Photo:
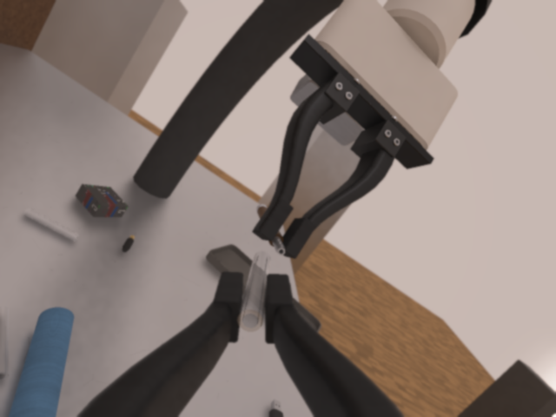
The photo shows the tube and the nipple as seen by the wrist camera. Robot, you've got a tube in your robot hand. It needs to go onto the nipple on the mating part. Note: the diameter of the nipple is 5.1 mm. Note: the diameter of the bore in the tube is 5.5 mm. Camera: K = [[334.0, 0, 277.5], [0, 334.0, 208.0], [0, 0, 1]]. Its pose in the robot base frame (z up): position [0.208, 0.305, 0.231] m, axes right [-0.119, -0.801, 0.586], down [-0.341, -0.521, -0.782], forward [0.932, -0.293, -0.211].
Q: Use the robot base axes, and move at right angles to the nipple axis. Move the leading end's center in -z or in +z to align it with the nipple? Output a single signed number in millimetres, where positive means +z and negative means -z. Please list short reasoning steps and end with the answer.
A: Move right ≈ 10.5 mm, along [0.07, -0.59, 0.81]
Move away from the camera ≈ 2.4 mm, along [-0.11, -0.81, -0.58]
z: 10.5 × 0.81 + 2.4 × -0.58 = 7.1 mm
Final answer: 7.1

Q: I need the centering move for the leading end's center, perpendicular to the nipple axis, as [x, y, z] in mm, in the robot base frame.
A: [0.5, -8.1, 7.1]

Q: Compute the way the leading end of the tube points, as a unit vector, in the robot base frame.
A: [0.98, -0.18, 0.00]

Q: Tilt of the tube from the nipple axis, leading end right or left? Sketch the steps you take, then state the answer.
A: Leading end at (262,259)
50 mm back along its center line: (251,313)
If it were straight, that would be at (277,311)
The difference has a component of 24.7 px left
At about 2.85 px/mm, that's 24.7 / 2.85 = 8.7 mm
Its back end leans asin(8.7 / 50) = 10° that way, so its leading end points right
Final answer: right

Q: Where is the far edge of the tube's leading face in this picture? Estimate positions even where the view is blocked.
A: (264,266)

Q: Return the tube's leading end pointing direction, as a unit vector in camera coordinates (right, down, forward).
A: [0.03, -0.24, 0.97]

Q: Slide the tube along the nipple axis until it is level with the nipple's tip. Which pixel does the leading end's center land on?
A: (260,254)
